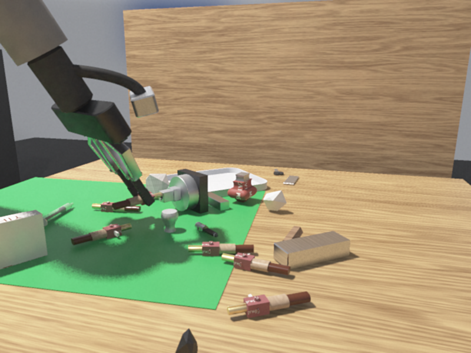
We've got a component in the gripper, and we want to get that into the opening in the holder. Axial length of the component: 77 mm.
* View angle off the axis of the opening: 61°
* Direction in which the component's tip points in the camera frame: [0.68, -0.17, 0.72]
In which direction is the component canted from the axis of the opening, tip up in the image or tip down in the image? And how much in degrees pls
Up, 1°
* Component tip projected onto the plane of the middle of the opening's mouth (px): [161, 194]
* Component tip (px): [160, 194]
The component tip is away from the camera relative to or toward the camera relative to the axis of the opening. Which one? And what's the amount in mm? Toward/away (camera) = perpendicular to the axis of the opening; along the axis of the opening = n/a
Hard to tell from this view: probably between 9.0 mm toward and 4.0 mm away. A closer look or another angle would help.
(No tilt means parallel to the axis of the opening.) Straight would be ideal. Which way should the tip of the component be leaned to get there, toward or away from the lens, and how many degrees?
Toward the lens, 5°
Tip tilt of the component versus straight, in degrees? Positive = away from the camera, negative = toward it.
+5°
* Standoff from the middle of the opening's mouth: 0.4 mm
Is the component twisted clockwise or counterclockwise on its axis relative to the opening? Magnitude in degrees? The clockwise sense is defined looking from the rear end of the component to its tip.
Unclear from this view: probably between 92° clockwise and 6° clockwise. I'd look again from closer, or from another side.
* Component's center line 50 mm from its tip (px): [131, 202]
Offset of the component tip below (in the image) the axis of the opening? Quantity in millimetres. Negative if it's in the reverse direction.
-3.7
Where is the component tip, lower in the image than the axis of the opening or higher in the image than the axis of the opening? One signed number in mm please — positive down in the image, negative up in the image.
-3.7
